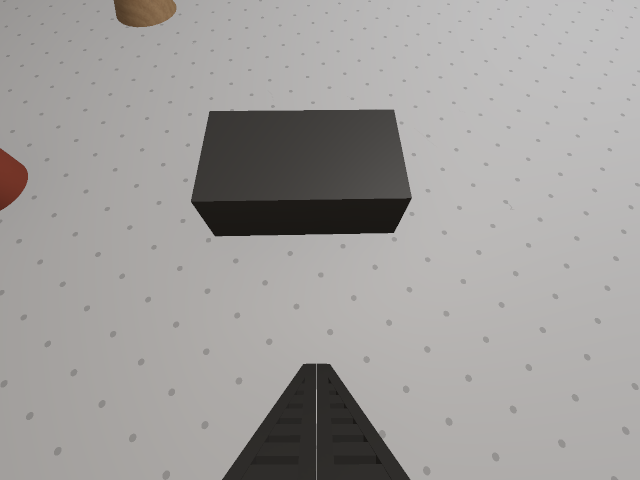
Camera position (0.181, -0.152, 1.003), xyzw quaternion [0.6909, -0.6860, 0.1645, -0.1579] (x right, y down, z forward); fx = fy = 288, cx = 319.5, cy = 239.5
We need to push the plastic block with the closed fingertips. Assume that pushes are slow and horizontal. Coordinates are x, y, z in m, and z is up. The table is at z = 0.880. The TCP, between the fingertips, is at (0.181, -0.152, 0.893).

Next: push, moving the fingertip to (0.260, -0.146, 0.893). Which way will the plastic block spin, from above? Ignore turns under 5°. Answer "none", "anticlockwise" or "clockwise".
none

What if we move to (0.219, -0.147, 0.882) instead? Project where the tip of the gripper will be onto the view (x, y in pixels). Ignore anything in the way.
(306, 285)
